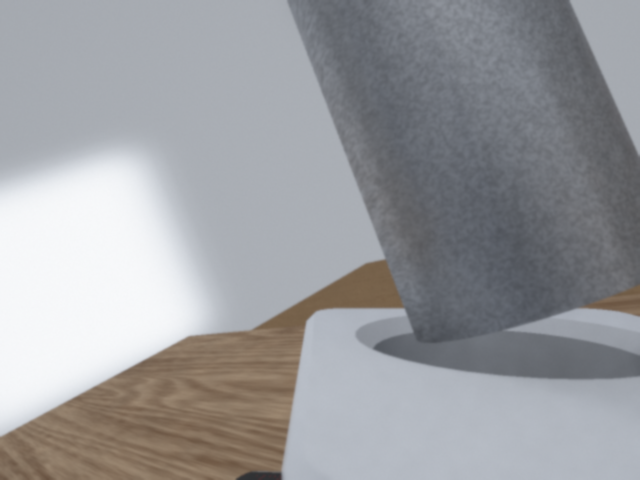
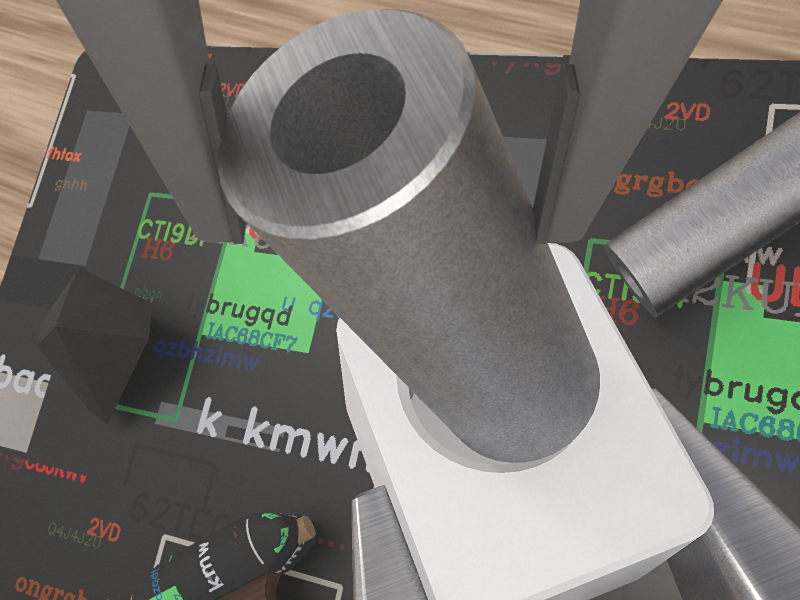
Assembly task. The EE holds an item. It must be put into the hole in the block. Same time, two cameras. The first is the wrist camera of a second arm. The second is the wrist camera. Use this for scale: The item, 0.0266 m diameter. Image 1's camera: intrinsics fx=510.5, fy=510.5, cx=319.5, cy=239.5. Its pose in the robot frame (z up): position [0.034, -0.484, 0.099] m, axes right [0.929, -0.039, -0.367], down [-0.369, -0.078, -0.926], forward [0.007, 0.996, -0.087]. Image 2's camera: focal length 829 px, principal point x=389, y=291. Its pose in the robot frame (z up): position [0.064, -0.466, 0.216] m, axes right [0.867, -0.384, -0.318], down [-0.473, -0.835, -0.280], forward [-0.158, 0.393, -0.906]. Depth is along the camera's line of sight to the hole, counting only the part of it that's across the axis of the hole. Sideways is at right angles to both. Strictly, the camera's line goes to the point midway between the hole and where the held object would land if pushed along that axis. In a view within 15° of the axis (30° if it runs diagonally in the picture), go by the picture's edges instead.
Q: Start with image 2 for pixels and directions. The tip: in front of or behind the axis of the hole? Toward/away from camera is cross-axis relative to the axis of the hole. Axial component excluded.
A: in front
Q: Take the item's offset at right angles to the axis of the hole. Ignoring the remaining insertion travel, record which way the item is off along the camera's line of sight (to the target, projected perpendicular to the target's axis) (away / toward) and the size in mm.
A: Toward, 2.1 mm
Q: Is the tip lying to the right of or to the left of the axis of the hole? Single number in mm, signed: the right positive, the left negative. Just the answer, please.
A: +4.1
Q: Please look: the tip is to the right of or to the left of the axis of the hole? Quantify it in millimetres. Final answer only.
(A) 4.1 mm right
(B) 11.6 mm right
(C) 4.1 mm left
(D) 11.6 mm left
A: A
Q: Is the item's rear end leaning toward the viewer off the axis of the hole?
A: yes
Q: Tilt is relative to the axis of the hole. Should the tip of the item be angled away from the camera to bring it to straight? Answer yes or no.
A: no
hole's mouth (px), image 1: x=504, y=336
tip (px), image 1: x=537, y=297
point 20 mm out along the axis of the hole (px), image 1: x=505, y=159
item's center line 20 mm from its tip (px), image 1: x=465, y=123
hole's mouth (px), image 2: x=494, y=377
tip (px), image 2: x=518, y=383
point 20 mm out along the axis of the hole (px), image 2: x=509, y=324
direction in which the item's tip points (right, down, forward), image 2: [0.36, 0.45, 0.82]
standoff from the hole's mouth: 5.0 mm
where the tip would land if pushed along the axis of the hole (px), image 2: x=514, y=395
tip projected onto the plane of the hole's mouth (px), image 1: x=536, y=344
